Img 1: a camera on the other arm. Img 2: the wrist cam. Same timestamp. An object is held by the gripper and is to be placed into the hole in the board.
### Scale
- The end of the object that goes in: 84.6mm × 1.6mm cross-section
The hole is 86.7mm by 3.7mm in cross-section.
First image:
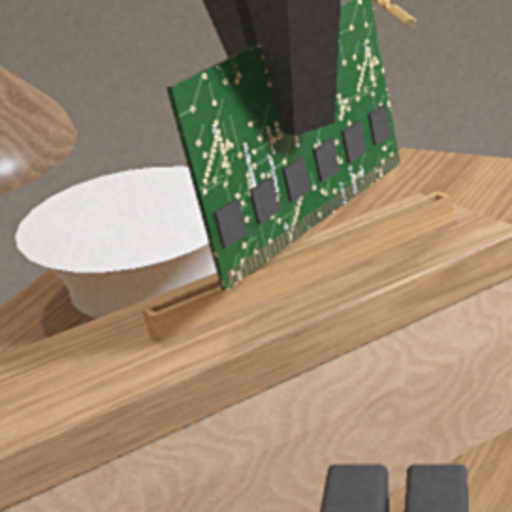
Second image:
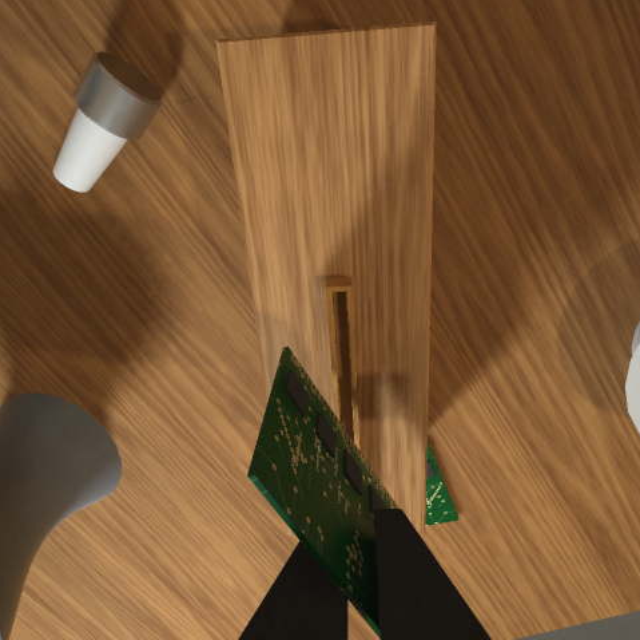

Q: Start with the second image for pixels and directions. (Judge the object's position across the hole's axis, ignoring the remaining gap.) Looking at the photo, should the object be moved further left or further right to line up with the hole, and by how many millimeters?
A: Further left, 4 mm

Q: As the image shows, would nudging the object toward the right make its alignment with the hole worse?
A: Yes

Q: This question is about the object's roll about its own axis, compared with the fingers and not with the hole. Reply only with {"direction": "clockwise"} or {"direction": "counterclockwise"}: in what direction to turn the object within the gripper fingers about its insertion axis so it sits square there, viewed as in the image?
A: {"direction": "clockwise"}

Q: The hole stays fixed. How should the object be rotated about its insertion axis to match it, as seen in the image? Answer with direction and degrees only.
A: clockwise 26 degrees

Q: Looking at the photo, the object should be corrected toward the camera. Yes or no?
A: Yes
